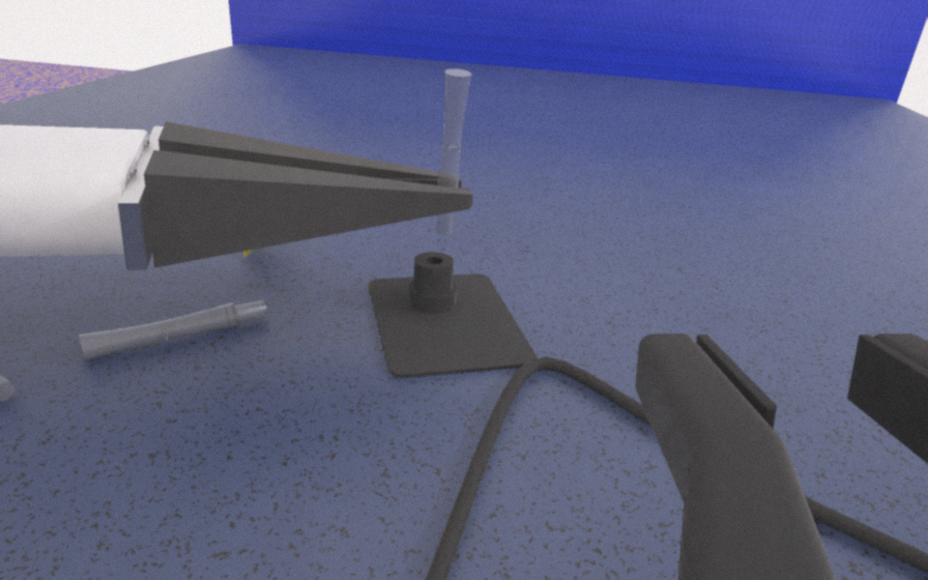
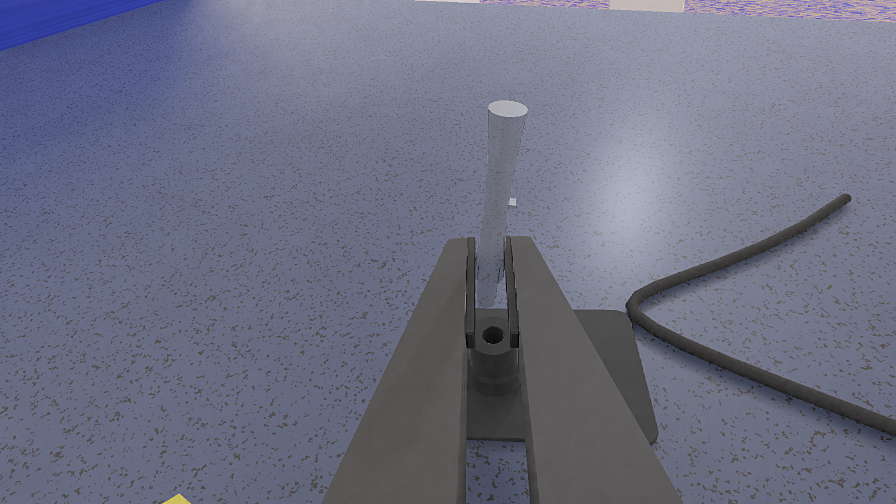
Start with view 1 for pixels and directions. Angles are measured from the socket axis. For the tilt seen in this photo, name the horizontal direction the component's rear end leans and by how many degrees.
Right, 2°

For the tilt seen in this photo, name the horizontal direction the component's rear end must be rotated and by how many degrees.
Left, 2°

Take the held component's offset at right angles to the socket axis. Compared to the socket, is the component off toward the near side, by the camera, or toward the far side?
Toward the far side, 3.2 mm.

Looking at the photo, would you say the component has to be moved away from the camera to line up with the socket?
No

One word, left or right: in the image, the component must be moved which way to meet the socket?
left

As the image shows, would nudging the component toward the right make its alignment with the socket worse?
Yes

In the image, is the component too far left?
No

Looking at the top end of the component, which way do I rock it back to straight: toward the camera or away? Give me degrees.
Away from the camera, 6°

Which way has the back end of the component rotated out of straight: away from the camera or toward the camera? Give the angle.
Toward the camera, 6°
